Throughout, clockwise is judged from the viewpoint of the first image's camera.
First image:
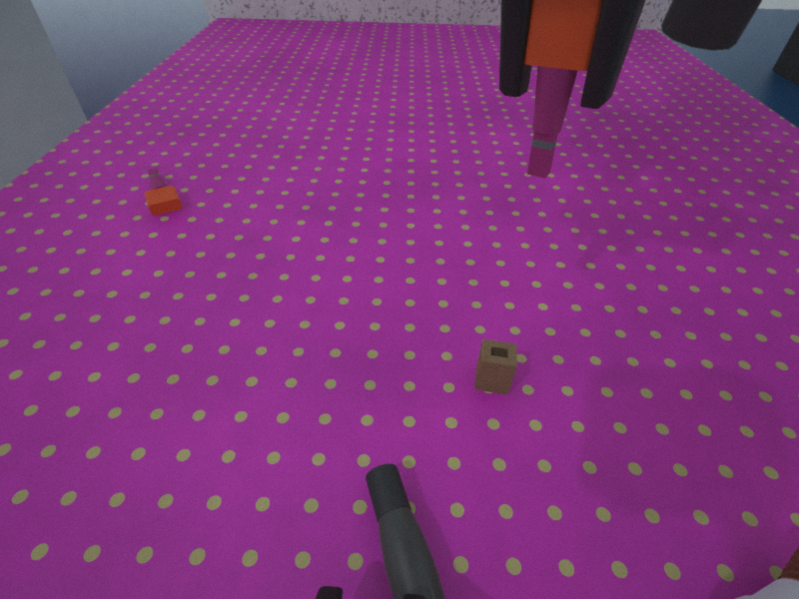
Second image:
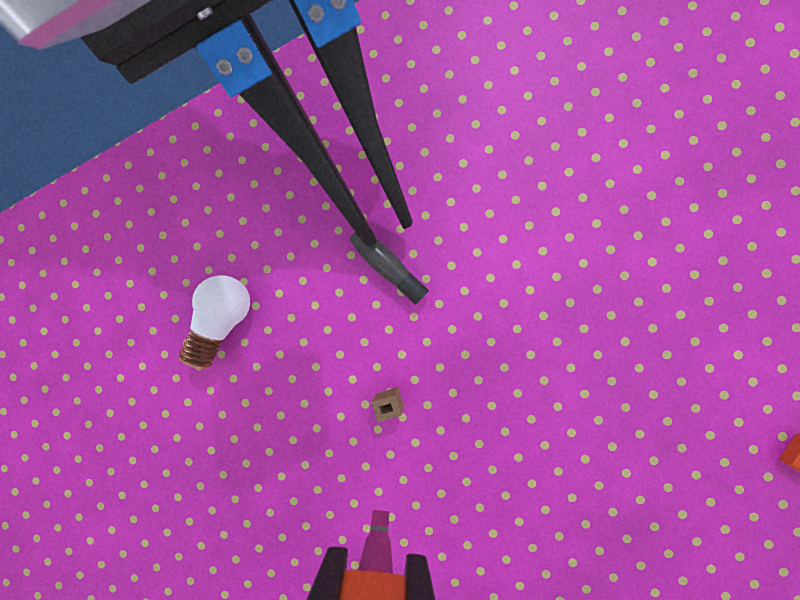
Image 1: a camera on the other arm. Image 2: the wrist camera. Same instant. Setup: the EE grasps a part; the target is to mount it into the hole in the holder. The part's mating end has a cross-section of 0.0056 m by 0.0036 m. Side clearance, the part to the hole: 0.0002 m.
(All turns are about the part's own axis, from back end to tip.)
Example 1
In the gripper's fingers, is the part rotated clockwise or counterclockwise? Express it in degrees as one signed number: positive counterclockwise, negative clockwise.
0.0
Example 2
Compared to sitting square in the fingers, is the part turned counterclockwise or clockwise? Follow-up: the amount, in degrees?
0.0 deg
